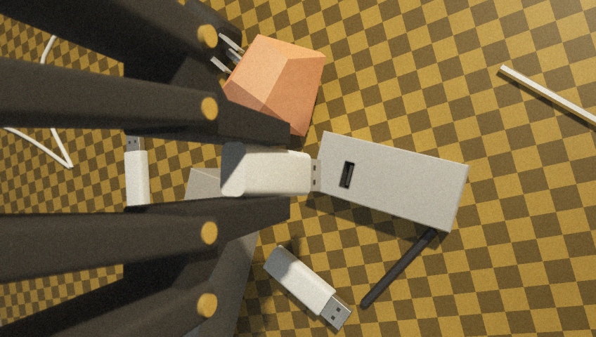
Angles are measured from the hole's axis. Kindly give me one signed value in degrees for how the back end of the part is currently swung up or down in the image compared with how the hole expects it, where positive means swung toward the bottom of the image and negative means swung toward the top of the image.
-3°
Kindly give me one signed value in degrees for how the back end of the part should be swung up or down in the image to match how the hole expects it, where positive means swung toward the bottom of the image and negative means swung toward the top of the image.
+3°
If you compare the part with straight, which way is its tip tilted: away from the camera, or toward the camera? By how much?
Toward the camera, 3 degrees
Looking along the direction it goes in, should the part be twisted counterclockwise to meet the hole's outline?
No.
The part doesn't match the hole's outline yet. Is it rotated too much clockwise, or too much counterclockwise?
It's rotated too much counterclockwise.
